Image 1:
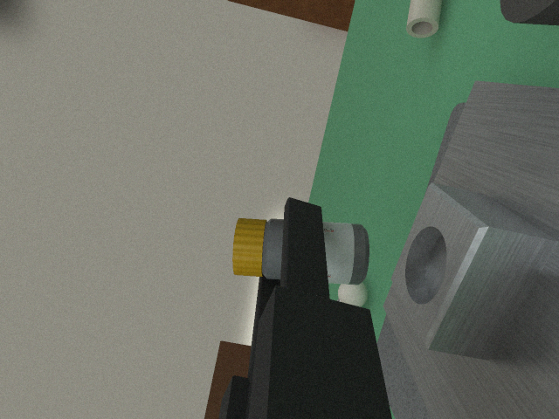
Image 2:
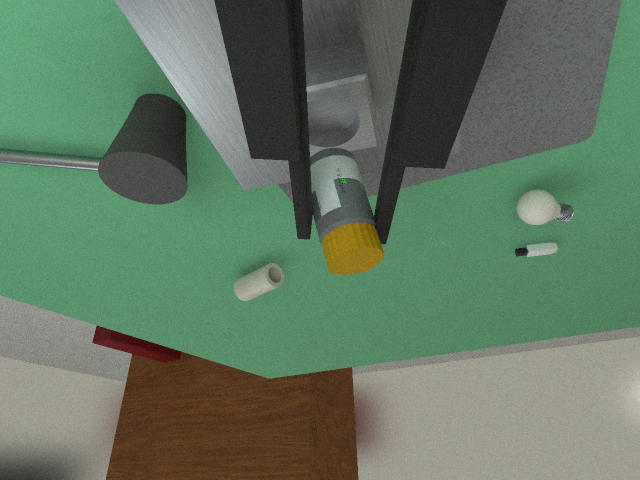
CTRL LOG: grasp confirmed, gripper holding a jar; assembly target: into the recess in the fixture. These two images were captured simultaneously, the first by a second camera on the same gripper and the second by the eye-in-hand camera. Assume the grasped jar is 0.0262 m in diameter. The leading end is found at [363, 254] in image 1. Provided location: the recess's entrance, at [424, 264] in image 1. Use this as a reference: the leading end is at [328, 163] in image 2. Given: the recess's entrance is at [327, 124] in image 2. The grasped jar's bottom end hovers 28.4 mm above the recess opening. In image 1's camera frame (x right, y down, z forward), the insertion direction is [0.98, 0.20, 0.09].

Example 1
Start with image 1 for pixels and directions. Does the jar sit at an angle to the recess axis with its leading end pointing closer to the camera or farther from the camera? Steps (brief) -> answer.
If it were straight, the jar would be seen about 71° from end-on
It's seen about 78° from end-on
Its rear end leans 78 - 71 = 7° farther from the camera, so its leading end points closer to the camera
=> Closer
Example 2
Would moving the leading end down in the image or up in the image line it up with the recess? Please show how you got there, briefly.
Leading end at [363, 254], recess at [424, 264]
Gap along the axis ≈ 28.4 mm
Pushed straight in, it lands at [425, 267]
Its miss has a component of 2.1 px down in the image
Scale that way ≈ 2.26 px/mm
Offset = 2.1 / 2.26 = 0.9 mm
=> Up
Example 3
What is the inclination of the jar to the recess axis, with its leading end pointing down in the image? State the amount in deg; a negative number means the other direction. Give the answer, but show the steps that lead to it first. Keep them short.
Leading end at [363, 254]
50 mm back along its center line: [249, 247]
If it were straight, that would be at [250, 231]
The difference has a component of 15.7 px down in the image
At about 2.33 px/mm, that's 15.7 / 2.33 = 6.7 mm
Its rear end leans asin(6.7 / 50) = 8° that way, so its leading end points up in the image
=> -8
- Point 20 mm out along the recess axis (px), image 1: [381, 255]
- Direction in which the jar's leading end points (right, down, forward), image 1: [1.00, 0.06, -0.03]
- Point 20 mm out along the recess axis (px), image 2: [328, 153]
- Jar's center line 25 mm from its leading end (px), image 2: [339, 204]
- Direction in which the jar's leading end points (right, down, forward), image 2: [-0.20, -0.85, 0.48]
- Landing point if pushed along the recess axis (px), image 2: [326, 122]
